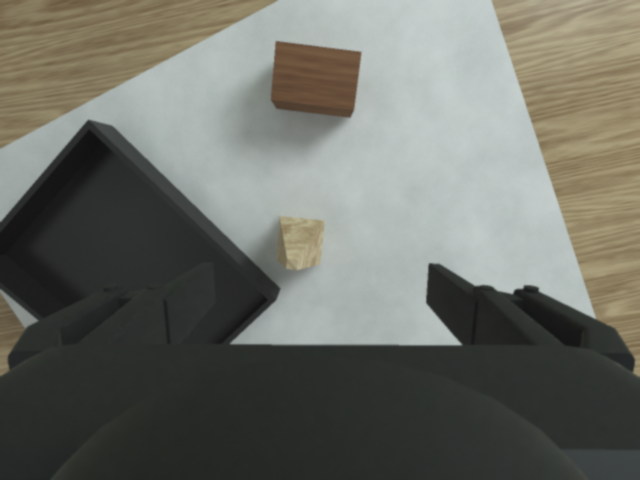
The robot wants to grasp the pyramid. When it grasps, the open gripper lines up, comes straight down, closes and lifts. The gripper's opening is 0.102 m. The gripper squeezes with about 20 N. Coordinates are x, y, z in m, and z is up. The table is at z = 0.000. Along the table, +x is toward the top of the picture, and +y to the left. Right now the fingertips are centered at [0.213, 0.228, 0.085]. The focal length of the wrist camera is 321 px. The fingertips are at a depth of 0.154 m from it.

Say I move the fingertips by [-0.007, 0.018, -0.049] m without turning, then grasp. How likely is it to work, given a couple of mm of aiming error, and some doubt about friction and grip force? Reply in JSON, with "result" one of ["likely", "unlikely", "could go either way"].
{"result": "likely"}
